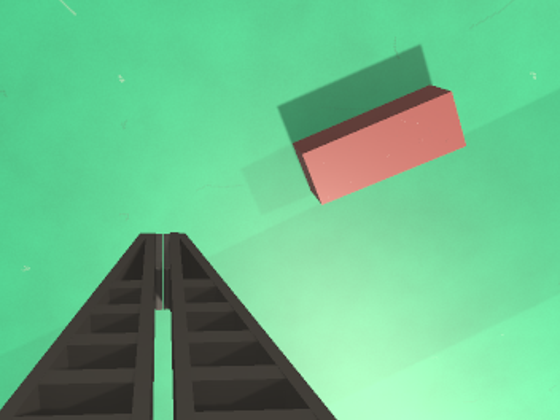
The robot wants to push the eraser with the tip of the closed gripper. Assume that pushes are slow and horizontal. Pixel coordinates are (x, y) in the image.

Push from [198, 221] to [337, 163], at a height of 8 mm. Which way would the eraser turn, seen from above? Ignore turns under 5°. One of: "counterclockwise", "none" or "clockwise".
none
